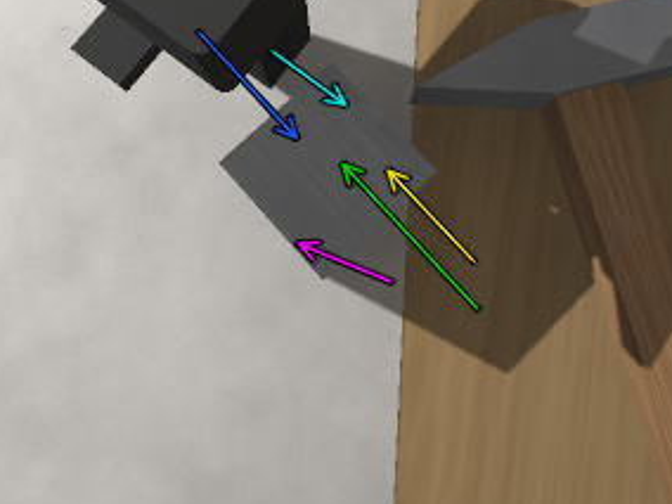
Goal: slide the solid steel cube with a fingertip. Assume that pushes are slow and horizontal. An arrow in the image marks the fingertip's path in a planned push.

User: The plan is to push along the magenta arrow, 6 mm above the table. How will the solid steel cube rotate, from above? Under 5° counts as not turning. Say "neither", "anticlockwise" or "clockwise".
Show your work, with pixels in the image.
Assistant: The push goes from [391, 281] to [299, 244].
In the image, it goes mostly left.
The center of mass is at [328, 175]. Projected to the push's height, it's at [328, 181].
The push's line passes below the center of mass.
Pushing left, below the center of mass, turns it clockwise.
Answer: clockwise
